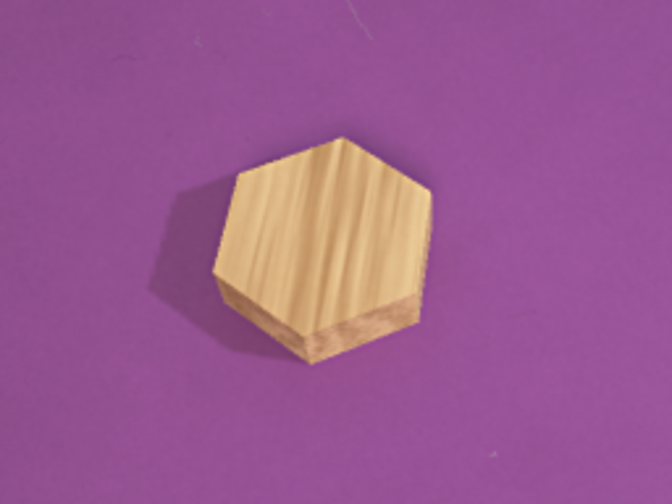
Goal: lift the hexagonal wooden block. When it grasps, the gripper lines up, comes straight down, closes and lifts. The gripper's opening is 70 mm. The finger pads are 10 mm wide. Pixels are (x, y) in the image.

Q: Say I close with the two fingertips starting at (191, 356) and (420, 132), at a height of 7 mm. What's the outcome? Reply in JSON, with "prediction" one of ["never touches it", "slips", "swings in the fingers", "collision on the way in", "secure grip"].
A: {"prediction": "secure grip"}
